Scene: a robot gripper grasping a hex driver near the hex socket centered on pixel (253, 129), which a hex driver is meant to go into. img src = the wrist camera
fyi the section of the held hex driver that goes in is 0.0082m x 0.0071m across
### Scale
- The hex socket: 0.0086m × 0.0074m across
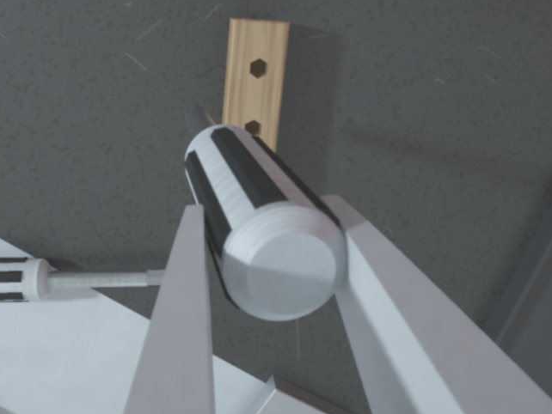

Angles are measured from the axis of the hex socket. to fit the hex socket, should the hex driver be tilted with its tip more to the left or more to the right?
right
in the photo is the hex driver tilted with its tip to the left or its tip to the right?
left
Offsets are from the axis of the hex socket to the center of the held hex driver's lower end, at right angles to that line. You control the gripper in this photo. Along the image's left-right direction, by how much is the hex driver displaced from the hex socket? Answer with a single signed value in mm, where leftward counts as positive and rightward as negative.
+25 mm
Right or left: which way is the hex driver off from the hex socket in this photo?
It's off to the left.
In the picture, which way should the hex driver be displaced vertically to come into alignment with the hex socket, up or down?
Down
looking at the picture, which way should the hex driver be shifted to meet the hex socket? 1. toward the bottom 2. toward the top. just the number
1
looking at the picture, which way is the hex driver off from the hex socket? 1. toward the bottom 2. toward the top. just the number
2
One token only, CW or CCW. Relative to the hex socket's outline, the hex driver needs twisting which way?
CW
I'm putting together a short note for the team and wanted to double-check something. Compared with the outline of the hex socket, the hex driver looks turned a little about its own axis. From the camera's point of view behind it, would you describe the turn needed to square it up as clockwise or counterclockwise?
Clockwise
